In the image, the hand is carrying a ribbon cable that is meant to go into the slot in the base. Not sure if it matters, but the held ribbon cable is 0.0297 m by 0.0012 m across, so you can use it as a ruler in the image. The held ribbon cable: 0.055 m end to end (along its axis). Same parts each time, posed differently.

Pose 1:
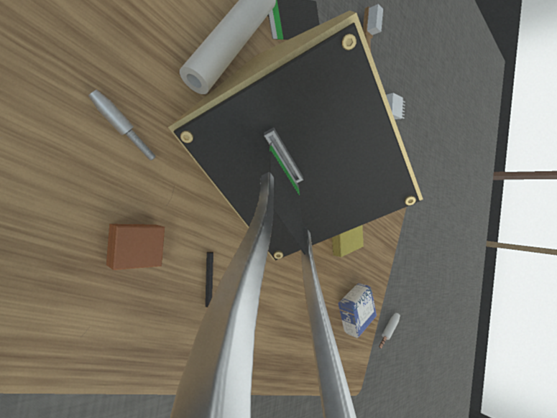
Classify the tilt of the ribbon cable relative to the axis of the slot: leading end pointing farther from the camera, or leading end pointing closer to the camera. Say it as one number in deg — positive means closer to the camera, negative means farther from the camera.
0

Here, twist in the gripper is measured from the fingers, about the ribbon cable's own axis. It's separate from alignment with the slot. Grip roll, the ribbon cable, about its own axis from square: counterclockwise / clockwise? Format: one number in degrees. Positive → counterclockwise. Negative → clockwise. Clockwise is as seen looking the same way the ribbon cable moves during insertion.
0

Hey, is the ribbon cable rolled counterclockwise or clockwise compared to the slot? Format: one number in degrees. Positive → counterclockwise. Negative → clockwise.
0

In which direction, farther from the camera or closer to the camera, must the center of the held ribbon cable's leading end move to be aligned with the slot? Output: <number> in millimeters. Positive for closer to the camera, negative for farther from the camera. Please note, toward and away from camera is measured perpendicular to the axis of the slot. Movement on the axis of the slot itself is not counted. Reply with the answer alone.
0
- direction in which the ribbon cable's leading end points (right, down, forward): [-0.01, -0.57, 0.82]

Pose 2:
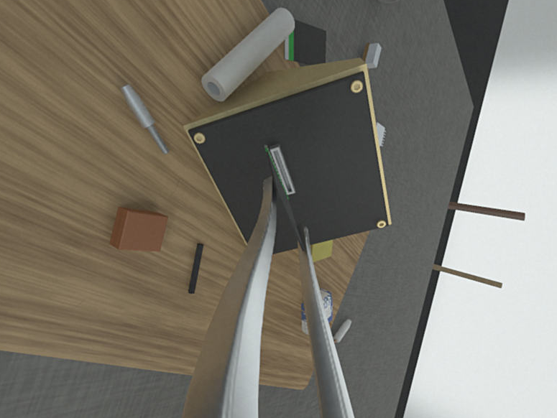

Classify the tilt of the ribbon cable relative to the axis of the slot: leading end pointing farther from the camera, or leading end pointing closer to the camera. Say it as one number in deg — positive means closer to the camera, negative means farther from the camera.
-7

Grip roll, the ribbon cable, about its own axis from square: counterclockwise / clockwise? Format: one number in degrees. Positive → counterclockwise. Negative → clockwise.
-9

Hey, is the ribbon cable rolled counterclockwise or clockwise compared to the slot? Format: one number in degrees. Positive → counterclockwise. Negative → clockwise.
3

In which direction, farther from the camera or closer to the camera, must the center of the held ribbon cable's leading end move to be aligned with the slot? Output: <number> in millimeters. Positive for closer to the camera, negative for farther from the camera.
-15
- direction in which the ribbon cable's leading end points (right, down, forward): [-0.12, -0.47, 0.87]

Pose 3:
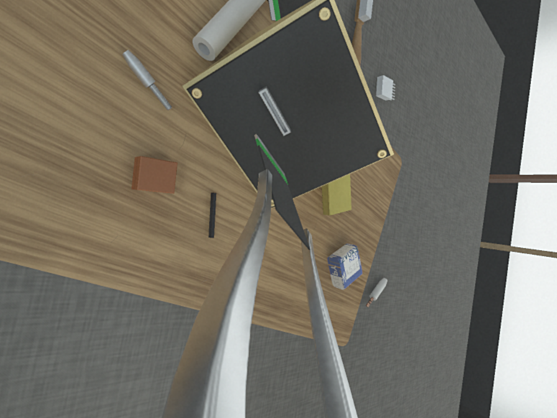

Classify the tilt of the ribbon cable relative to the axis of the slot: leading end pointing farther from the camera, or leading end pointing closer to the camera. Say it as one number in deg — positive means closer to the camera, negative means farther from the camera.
6

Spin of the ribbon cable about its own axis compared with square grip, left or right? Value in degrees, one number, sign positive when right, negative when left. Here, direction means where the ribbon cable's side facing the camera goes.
-1

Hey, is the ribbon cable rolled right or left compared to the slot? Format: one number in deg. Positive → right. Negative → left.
0

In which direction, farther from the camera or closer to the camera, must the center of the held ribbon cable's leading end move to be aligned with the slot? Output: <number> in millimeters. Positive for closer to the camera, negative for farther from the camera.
2
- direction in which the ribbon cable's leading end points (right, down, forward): [-0.20, -0.66, 0.73]

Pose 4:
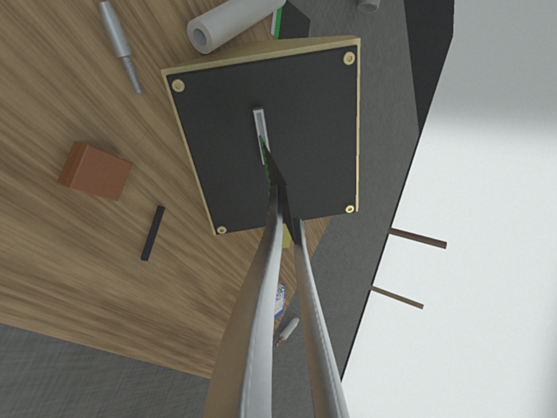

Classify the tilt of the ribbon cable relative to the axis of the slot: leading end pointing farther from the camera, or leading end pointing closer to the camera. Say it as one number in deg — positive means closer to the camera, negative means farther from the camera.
-1

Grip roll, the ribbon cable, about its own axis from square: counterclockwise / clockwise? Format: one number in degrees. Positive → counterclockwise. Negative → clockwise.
-20

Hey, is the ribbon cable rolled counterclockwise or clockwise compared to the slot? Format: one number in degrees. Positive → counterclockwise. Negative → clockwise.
1

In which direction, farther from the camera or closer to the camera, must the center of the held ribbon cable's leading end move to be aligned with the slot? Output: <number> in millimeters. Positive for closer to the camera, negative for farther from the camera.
2
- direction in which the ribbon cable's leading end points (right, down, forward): [-0.23, -0.51, 0.83]

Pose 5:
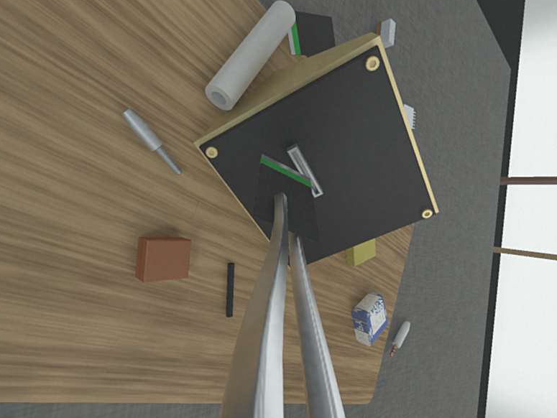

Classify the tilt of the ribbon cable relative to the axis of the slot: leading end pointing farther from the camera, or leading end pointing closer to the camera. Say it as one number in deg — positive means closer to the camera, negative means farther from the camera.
-1

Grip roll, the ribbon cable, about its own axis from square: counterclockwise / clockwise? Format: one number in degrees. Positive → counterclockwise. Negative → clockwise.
32

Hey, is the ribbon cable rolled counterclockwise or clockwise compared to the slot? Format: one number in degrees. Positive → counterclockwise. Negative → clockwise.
32

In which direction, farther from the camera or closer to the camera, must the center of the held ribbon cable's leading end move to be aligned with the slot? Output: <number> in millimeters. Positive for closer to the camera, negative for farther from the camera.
-9
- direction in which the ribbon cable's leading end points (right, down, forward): [0.01, -0.54, 0.84]

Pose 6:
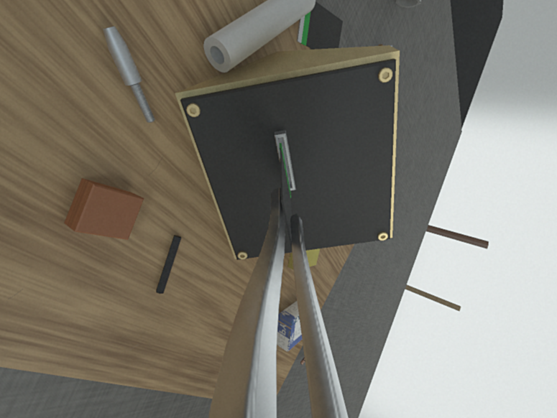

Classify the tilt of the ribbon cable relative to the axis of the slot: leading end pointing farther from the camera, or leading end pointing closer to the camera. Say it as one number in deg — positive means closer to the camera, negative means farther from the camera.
0

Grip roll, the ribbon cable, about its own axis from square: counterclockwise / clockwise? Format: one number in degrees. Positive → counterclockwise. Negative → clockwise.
-19

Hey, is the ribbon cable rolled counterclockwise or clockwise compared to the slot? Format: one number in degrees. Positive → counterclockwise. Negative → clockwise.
0

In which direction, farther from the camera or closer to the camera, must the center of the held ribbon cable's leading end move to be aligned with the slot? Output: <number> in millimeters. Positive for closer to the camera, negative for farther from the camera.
0
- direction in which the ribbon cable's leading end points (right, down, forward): [-0.01, -0.57, 0.82]

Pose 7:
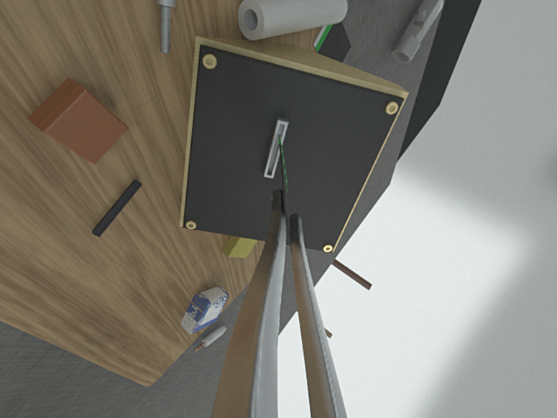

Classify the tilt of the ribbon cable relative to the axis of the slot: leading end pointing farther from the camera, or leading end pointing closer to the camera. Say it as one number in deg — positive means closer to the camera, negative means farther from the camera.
4

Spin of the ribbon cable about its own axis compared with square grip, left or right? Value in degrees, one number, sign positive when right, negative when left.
22

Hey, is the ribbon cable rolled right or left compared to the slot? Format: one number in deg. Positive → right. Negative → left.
-22

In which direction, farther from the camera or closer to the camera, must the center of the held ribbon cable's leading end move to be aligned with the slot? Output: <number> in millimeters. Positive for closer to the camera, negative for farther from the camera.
2
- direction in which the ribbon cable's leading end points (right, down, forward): [-0.04, -0.64, 0.77]

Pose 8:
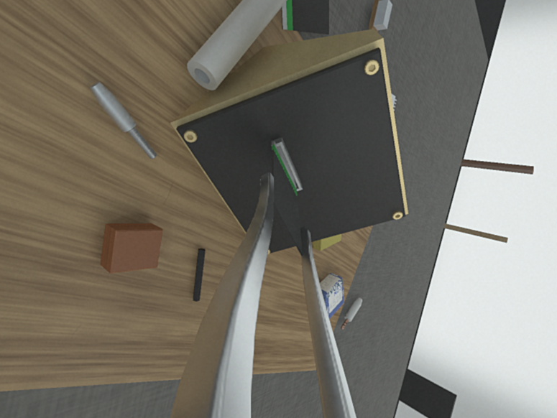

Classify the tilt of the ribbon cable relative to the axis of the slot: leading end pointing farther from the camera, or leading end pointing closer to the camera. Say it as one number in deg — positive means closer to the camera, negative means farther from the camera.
-7

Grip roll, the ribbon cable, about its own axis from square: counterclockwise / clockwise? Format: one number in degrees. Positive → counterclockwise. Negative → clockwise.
-5

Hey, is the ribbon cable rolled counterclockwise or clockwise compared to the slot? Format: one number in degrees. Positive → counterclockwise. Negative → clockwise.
3

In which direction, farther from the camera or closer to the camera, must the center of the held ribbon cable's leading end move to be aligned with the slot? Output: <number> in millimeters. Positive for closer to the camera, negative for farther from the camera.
-5
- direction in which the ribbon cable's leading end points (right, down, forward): [-0.01, -0.57, 0.82]
